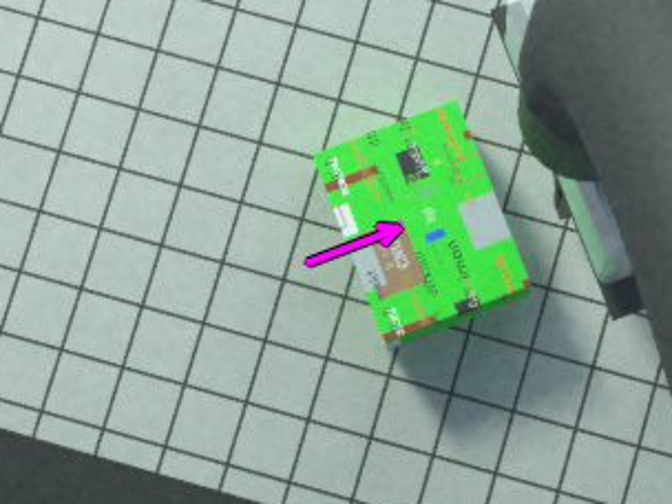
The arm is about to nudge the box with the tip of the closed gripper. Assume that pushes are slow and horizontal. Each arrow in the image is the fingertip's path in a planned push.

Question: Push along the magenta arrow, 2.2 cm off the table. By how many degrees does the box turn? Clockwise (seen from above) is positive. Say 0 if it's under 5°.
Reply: 0
